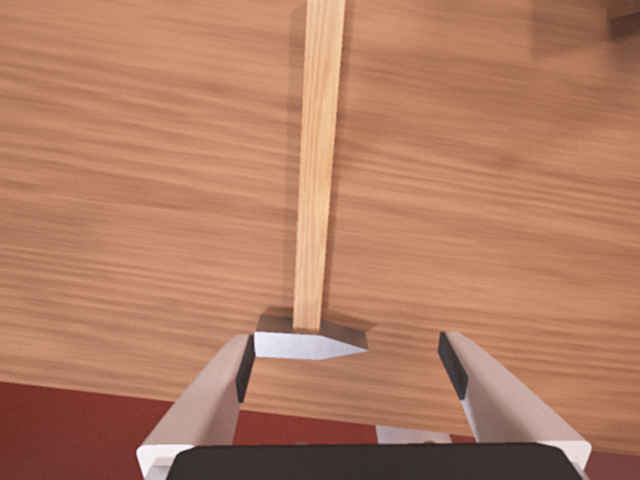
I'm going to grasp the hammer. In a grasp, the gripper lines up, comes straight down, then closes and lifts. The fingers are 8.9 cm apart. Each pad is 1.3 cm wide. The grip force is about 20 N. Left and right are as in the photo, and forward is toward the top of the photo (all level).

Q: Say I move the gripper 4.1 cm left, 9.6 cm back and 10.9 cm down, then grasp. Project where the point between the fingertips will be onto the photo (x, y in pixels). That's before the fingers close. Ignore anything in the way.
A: (288, 351)

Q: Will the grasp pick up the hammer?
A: No

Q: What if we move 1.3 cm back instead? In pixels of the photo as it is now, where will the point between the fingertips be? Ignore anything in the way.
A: (344, 364)

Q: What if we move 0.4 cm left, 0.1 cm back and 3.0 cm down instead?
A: (335, 309)
